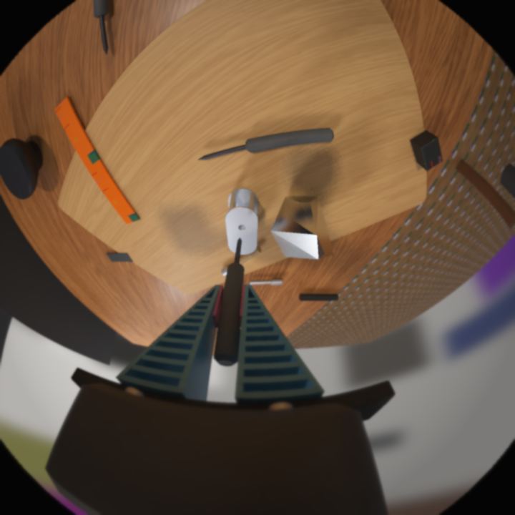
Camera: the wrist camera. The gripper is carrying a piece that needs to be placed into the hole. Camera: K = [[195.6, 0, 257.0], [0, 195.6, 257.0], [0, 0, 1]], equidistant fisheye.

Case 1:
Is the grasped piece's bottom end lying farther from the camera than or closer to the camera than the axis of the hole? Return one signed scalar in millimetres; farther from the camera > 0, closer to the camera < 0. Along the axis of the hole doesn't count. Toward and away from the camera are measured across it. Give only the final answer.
+2

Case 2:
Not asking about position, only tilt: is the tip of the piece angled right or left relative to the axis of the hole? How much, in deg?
2 deg right

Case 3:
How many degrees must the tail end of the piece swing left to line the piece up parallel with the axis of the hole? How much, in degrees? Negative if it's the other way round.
-2

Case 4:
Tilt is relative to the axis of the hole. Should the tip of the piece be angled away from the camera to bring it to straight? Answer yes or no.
no

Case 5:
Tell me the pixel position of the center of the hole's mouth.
[242, 227]

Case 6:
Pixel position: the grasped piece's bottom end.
[240, 237]

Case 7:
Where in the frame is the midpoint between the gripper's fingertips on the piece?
[233, 290]

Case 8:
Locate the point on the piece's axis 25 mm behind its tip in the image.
[237, 256]

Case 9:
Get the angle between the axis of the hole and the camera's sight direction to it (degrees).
43

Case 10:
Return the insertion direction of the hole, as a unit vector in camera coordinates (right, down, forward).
[-0.02, -0.78, 0.62]

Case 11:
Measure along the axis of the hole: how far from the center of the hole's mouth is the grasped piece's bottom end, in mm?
9 mm

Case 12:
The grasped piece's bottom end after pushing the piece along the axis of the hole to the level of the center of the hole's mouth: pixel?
[240, 229]
